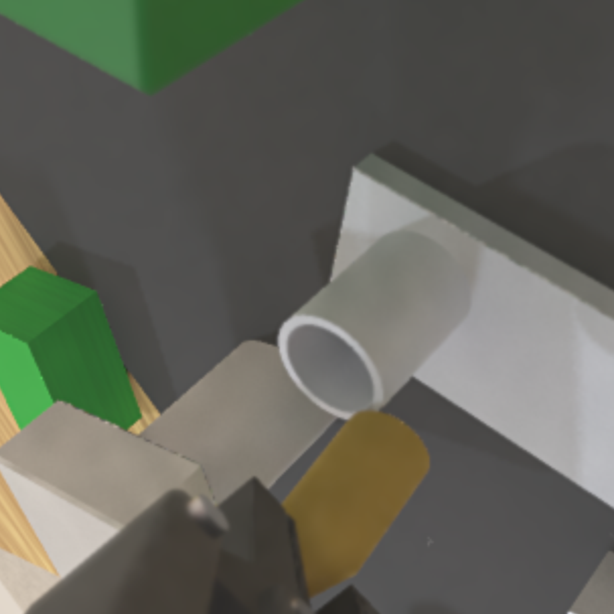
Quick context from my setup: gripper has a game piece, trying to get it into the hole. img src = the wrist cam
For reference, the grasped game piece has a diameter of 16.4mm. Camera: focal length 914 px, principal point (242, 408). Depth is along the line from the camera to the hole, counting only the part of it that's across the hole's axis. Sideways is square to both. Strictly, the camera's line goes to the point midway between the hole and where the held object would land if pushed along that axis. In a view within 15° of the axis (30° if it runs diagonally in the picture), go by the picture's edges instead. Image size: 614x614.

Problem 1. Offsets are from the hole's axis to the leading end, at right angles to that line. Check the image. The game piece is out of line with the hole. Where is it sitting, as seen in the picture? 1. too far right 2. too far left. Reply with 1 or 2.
1

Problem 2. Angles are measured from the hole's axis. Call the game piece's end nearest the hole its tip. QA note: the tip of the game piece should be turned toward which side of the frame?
Right

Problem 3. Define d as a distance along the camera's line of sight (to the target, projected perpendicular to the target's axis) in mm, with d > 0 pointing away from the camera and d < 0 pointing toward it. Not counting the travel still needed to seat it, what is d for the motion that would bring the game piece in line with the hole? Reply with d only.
-2.5

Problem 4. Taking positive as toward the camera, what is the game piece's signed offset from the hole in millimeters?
-2.5 mm
